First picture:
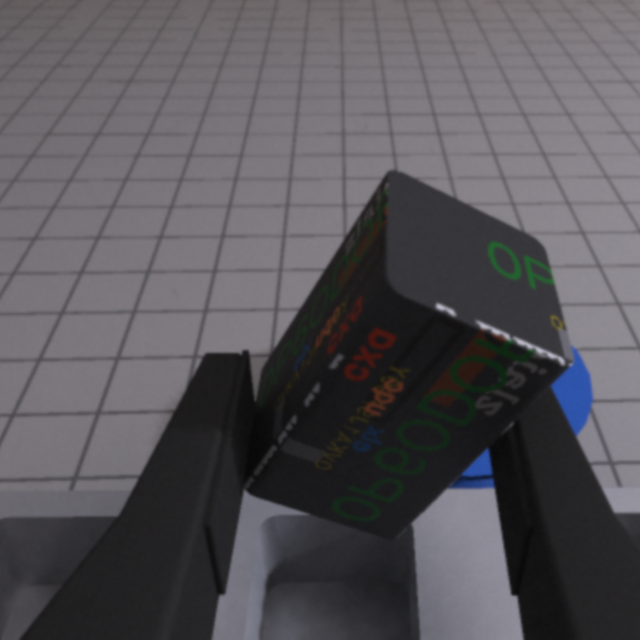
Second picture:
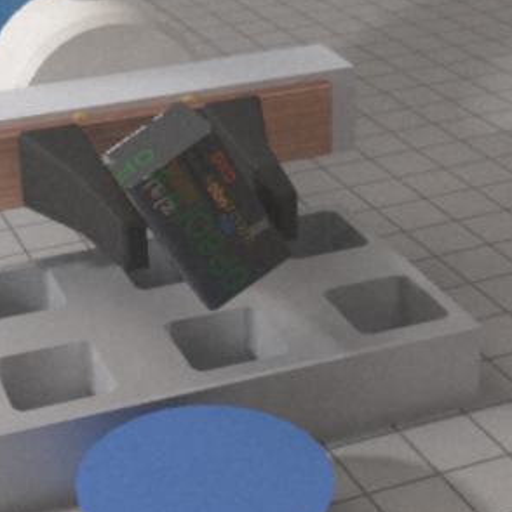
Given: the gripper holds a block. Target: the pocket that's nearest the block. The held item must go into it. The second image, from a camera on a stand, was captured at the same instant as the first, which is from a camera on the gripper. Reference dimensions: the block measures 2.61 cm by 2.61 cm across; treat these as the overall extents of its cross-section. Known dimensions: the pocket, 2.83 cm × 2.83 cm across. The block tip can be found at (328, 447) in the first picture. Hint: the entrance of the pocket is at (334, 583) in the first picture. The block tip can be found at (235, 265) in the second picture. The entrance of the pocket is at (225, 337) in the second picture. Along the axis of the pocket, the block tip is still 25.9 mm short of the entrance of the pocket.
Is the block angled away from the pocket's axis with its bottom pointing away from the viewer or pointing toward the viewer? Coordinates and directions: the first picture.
away
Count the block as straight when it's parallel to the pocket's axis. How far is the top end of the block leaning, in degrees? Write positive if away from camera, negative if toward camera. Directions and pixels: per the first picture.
-6.3°
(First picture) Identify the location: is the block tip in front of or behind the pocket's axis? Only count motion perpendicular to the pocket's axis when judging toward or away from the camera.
behind
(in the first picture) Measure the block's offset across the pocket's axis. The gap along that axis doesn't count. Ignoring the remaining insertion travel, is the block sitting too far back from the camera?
Yes.
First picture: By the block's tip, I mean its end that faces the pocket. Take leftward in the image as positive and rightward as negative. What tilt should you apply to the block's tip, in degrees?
-27.4°
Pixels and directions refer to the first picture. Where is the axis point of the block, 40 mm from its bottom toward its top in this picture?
(466, 273)
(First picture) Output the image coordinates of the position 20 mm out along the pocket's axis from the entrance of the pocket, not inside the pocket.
(331, 508)
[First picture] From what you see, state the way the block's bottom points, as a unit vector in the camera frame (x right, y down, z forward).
[-0.49, 0.67, 0.56]
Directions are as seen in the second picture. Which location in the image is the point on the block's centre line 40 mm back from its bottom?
(159, 150)
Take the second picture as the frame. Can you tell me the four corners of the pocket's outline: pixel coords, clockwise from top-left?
(160, 323), (253, 304), (293, 351), (195, 373)
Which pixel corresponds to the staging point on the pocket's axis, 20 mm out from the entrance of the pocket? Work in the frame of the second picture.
(224, 273)
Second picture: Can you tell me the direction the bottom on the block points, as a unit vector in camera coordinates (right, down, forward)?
[0.50, 0.75, 0.44]
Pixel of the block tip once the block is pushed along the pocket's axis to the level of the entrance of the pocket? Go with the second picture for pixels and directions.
(237, 349)
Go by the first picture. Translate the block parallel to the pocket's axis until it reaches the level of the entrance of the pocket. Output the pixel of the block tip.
(332, 547)
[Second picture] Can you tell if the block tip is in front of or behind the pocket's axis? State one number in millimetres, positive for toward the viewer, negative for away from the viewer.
6.4
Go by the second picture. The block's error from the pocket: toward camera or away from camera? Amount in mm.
Toward camera, 6.4 mm.
